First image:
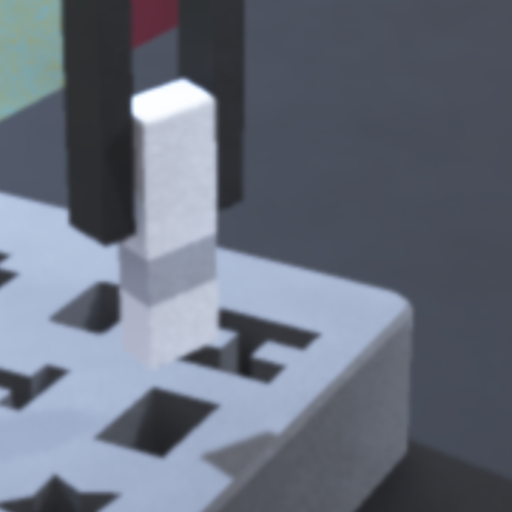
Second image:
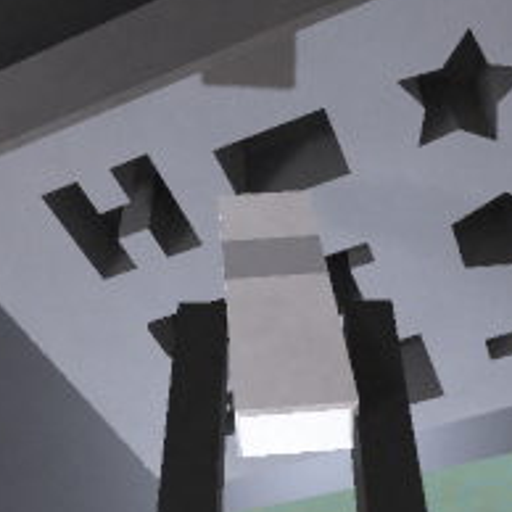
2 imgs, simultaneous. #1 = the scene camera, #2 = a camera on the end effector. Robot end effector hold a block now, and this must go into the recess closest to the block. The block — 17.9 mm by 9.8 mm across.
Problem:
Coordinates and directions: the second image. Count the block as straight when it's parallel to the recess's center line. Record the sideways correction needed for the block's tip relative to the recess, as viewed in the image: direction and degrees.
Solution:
Right, 4°

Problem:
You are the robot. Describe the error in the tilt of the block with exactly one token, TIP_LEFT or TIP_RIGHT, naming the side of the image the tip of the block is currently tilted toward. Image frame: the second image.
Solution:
TIP_LEFT

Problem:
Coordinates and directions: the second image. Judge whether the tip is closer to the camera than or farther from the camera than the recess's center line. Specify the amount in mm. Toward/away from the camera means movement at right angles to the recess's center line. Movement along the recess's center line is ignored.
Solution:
0.5 mm farther

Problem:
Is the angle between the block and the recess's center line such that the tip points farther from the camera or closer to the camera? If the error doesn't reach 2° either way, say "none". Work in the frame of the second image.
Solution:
farther

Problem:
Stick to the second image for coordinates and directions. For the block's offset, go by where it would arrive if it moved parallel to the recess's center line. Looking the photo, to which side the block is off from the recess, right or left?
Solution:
Left

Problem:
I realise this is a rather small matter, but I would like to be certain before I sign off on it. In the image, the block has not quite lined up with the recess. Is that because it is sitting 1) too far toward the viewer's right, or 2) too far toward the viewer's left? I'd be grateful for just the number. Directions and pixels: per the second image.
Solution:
2

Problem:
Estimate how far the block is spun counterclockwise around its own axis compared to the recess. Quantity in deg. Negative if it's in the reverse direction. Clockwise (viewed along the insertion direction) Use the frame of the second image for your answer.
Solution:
-22

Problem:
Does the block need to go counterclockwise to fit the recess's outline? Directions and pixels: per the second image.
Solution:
Yes
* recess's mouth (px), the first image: (158, 421)
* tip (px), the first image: (170, 347)
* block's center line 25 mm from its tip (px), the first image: (167, 250)
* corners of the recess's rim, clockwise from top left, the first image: (92, 438), (153, 386), (221, 404), (163, 458)
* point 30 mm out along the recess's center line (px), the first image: (154, 301)
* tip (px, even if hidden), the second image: (263, 212)
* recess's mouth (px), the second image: (282, 162)
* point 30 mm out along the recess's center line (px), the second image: (287, 250)
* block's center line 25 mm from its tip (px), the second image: (275, 286)
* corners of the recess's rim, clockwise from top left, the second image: (212, 150), (324, 107), (351, 173), (245, 211)
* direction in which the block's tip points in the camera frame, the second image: [-0.08, -0.66, 0.74]
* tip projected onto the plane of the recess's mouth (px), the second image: (262, 165)
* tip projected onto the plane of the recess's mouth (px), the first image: (172, 413)
